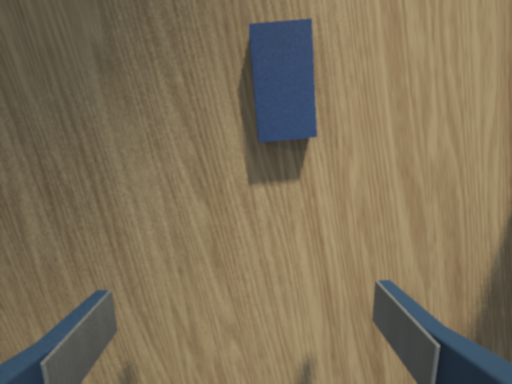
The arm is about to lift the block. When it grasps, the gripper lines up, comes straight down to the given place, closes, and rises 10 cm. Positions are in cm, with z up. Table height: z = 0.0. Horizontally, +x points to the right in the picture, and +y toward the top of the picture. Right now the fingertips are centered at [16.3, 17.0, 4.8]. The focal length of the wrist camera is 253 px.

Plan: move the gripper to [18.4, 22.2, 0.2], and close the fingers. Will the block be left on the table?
Yes.

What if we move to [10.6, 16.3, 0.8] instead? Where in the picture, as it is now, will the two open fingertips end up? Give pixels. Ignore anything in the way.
[48, 276] and [237, 270]

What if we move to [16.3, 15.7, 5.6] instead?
[108, 355] and [380, 343]

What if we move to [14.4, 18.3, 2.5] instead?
[96, 254] and [313, 248]
